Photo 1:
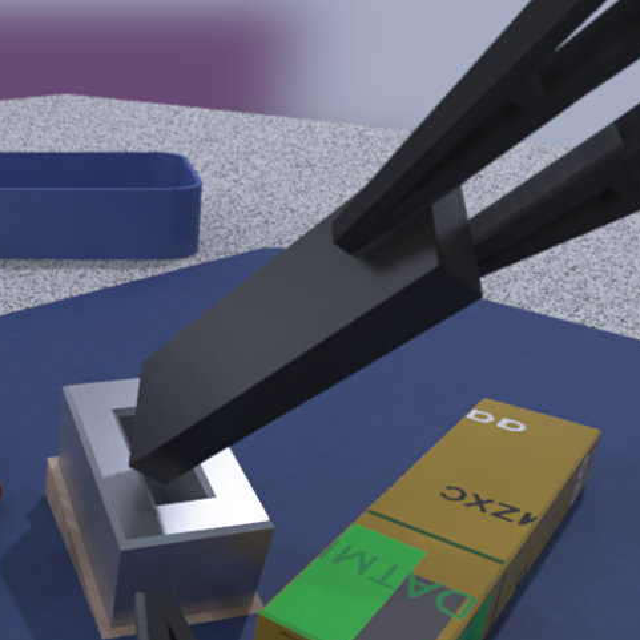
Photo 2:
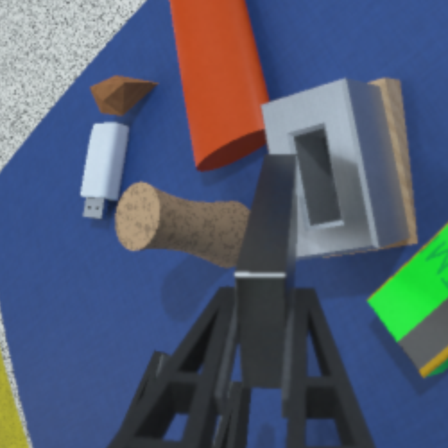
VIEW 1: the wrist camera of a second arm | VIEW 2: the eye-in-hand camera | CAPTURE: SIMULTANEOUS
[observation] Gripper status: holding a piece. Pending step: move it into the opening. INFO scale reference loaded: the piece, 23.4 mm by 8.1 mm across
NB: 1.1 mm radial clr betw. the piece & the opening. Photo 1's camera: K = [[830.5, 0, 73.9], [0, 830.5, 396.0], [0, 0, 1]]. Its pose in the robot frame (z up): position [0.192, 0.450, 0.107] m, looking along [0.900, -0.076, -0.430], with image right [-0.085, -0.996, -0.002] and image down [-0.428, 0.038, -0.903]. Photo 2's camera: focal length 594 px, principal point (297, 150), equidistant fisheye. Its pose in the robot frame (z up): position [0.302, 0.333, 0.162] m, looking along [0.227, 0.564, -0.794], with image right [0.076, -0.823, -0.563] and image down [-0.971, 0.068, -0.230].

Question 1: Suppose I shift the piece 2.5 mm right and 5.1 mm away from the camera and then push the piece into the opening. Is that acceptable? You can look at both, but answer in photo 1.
No. Swing the piece's tail end 32° left and 13° away from the camera, pivoting on its tip. Twist it 17° counterclockwise, as seen from its tail end. Then make that move, and push it straight in.
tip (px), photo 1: (152, 421)
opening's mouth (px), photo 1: (161, 451)
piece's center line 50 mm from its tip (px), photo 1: (370, 270)
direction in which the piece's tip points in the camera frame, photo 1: [-0.54, 0.44, 0.72]
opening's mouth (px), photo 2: (314, 177)
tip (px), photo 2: (281, 196)
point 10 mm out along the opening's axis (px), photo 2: (295, 179)
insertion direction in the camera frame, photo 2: [0.54, 0.00, 0.84]
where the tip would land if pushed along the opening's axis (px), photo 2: (304, 193)
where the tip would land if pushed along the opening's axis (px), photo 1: (145, 466)

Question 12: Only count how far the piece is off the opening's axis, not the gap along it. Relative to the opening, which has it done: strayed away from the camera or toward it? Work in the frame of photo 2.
away

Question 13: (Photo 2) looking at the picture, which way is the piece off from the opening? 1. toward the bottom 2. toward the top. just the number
1

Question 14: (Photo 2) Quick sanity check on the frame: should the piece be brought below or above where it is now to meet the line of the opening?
Above
